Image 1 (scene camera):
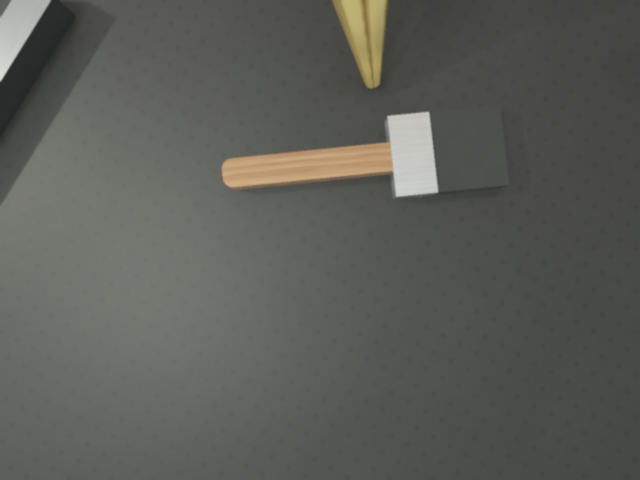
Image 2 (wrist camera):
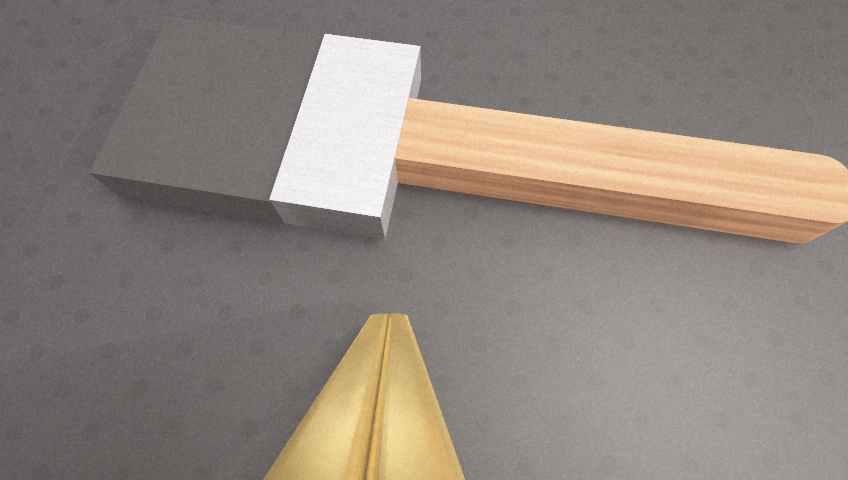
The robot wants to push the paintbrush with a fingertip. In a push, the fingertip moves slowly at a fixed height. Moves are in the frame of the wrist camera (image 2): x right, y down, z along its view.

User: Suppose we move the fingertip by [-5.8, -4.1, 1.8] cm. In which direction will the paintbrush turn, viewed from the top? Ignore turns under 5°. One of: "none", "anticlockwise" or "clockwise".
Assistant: clockwise

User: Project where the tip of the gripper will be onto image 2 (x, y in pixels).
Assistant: [167, 149]

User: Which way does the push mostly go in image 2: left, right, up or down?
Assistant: left
